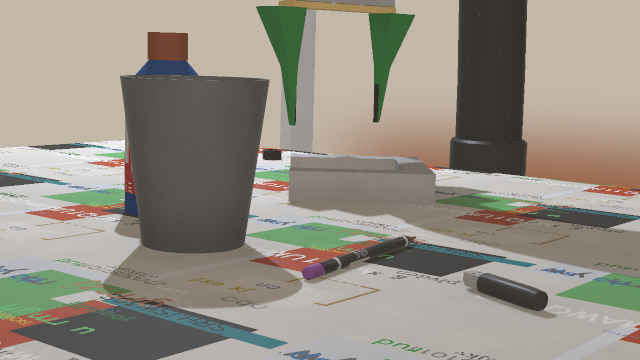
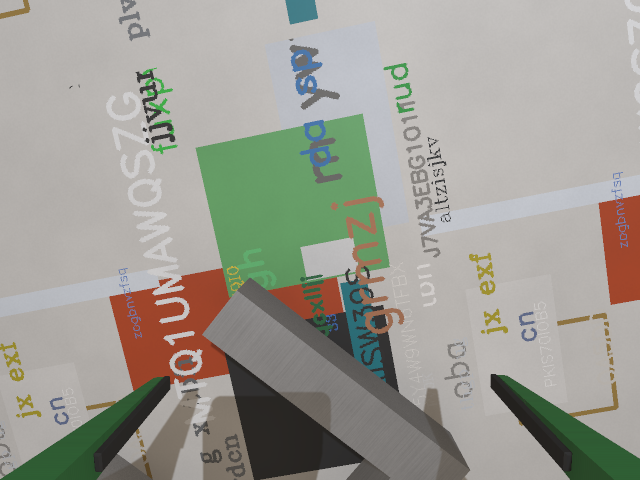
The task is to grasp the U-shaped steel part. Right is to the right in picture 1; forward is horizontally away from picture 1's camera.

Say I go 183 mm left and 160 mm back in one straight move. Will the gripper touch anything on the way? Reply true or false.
false
